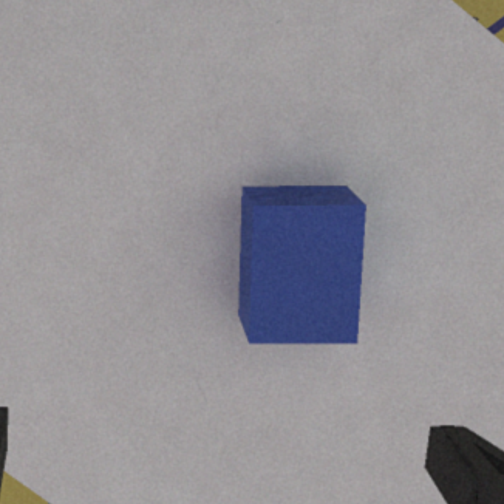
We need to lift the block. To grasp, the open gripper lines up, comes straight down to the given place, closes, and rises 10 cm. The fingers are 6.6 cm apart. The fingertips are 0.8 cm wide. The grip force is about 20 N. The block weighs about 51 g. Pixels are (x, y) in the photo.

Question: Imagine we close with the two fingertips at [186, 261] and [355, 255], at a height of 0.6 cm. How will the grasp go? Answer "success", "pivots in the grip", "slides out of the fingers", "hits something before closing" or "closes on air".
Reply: success
